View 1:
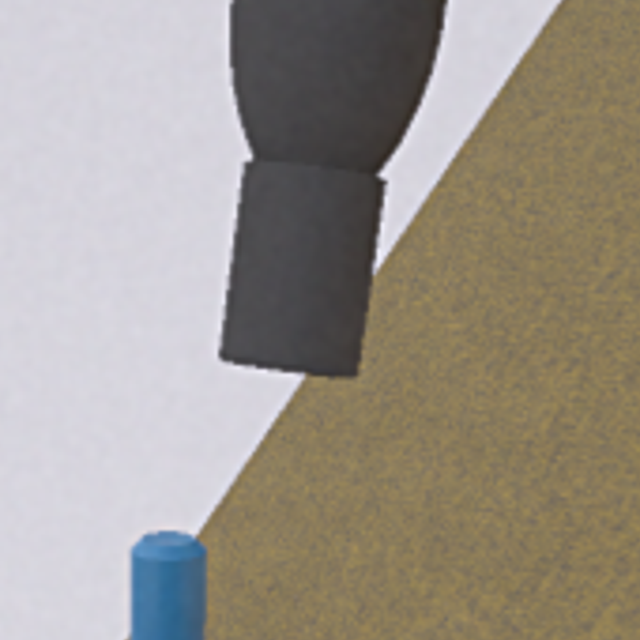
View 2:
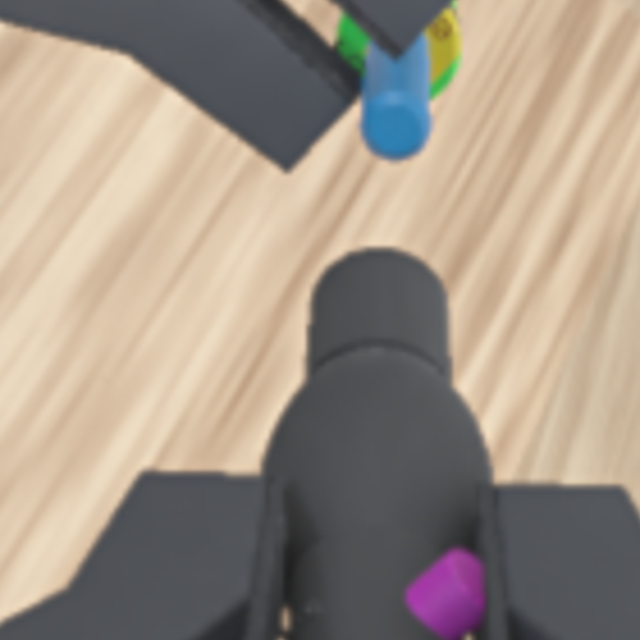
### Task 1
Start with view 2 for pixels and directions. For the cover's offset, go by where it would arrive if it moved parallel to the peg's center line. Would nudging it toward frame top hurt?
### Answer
No

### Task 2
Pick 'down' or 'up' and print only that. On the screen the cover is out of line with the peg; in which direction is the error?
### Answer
down

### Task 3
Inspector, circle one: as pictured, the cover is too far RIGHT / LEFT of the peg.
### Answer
Left

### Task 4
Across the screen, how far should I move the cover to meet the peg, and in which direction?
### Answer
1.1 mm to the right

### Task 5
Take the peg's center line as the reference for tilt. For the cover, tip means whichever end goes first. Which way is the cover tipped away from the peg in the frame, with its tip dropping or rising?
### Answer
rising

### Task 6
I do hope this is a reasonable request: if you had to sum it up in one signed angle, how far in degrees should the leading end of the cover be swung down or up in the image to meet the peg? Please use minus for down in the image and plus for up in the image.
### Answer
-10°
